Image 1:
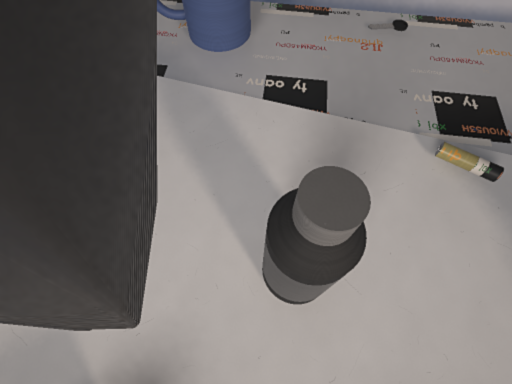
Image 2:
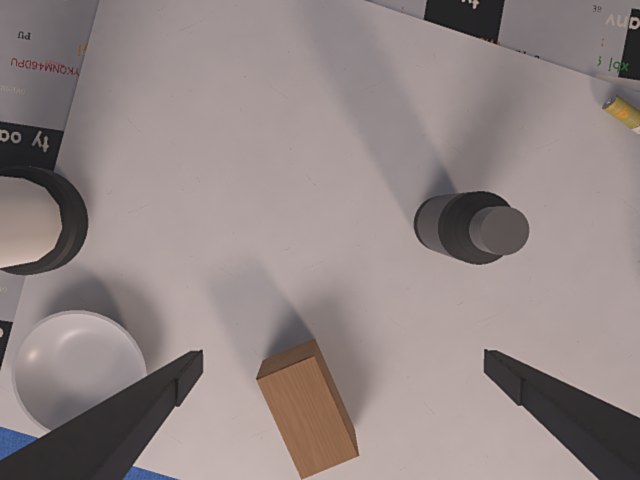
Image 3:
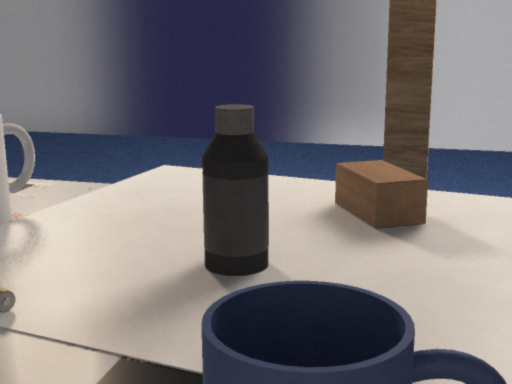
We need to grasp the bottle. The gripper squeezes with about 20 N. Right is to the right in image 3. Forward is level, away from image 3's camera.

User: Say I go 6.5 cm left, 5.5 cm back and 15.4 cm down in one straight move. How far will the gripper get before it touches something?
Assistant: About 9.4 cm
